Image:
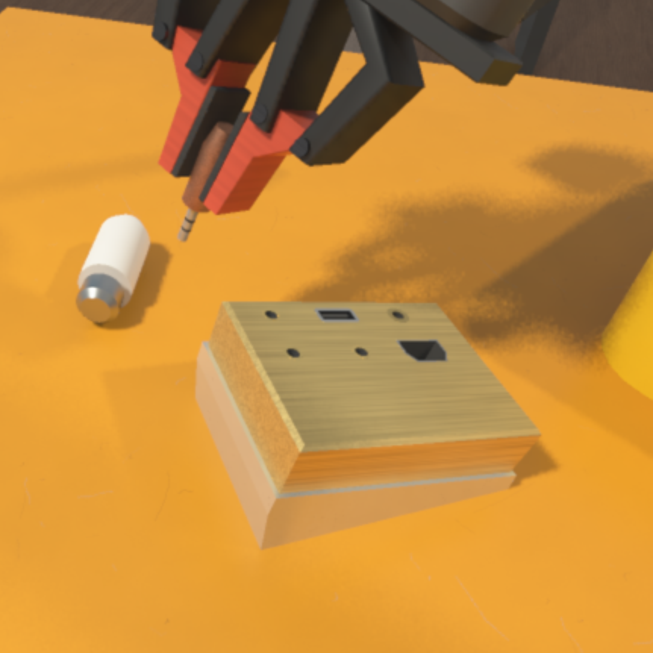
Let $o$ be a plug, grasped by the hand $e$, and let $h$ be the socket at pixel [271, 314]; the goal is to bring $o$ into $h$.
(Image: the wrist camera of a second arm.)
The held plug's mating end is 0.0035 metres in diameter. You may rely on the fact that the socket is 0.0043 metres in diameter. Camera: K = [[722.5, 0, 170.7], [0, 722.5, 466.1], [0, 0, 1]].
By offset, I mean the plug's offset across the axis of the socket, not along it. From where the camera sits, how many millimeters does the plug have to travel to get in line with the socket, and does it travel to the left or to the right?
34 mm, to the right
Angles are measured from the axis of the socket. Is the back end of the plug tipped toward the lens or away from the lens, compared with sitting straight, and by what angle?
Toward the lens, 3°
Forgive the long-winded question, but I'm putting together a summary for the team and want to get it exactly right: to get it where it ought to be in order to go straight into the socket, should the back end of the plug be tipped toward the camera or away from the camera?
Away
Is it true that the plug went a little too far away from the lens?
Yes
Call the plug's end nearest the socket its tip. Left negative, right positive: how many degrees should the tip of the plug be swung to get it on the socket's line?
7°
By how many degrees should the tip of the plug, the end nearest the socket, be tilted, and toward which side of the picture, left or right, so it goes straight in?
7° to the right
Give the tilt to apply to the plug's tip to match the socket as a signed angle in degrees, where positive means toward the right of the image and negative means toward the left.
+7°
